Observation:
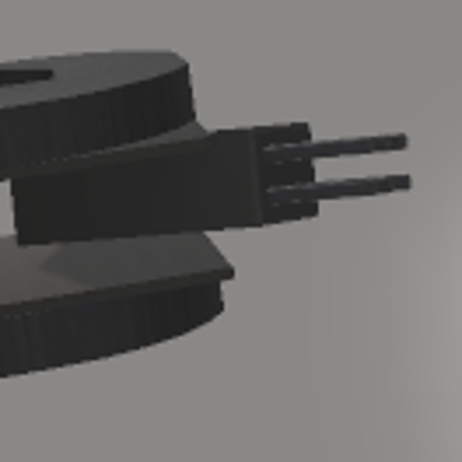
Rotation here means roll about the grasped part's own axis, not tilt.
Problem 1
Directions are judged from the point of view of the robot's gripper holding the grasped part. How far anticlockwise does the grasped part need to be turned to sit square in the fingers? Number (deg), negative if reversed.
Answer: -8

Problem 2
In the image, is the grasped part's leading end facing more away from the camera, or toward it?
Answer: Toward

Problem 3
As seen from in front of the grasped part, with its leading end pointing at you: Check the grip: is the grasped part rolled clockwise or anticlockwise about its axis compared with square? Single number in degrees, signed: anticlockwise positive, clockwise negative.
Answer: -8
